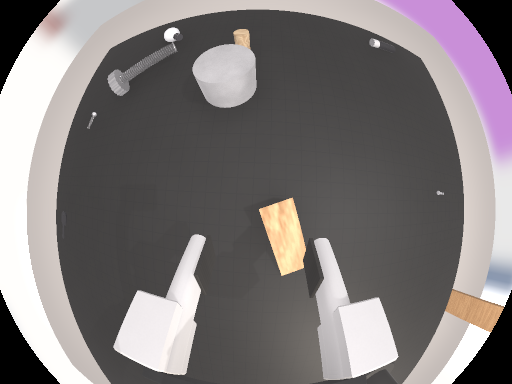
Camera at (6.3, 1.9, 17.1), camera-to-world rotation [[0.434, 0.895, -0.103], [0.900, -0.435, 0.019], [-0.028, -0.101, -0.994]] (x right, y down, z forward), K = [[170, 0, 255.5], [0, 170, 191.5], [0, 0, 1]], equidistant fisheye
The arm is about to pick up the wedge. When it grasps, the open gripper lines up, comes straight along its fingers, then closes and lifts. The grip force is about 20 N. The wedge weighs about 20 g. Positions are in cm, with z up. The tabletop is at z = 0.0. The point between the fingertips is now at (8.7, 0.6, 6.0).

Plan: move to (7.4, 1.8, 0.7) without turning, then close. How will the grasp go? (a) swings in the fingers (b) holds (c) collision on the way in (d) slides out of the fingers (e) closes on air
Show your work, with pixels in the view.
Open fingertips: (233, 219) and (297, 220)
Their height above the table: 0.7 cm
Way in: a finger hits the wedge at (298, 239).
Answer: c

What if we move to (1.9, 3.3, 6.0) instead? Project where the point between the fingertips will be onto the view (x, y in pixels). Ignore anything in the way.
(251, 142)

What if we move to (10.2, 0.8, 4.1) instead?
(270, 259)

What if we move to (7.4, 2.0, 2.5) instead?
(267, 220)

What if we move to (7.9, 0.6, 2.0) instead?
(256, 231)
